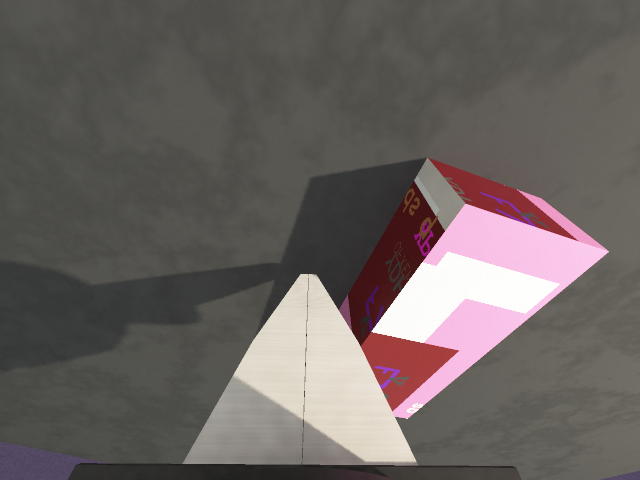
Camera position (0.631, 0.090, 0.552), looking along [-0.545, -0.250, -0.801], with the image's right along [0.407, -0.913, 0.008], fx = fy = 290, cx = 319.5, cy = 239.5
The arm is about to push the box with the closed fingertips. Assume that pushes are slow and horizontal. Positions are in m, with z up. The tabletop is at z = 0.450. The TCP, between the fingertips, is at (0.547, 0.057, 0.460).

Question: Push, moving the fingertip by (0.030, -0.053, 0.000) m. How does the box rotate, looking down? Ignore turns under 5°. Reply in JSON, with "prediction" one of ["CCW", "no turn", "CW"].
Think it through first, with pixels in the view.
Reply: The push goes from (308, 279) to (450, 268).
In the view, it goes mostly right.
The center of mass is at (415, 314). Projected to the push's height, it's at (411, 303).
The push's line passes above the center of mass.
Pushing right, above the center of mass, turns it clockwise.
Answer: {"prediction": "CW"}

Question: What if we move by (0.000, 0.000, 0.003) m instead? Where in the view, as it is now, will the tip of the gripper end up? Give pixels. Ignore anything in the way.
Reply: (308, 284)

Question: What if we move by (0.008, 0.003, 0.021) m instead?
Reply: (308, 302)

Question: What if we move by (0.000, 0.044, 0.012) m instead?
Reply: (196, 267)
